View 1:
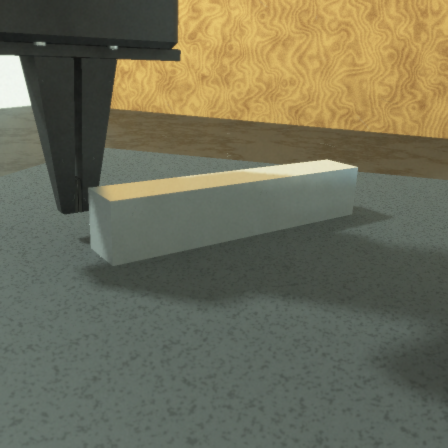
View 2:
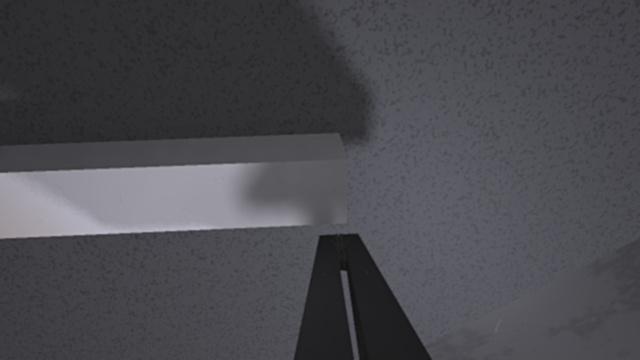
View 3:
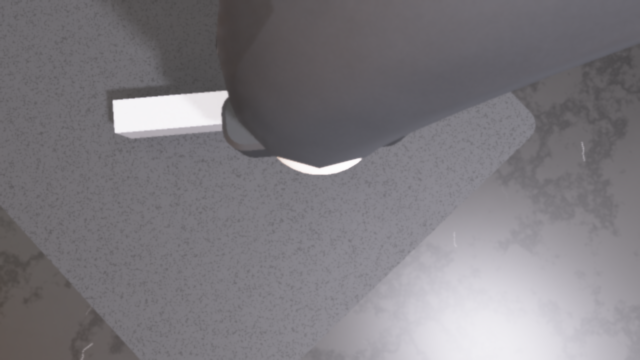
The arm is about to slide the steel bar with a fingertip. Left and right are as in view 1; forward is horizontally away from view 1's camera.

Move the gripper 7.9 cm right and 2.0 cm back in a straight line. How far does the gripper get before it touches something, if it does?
About 2.2 cm
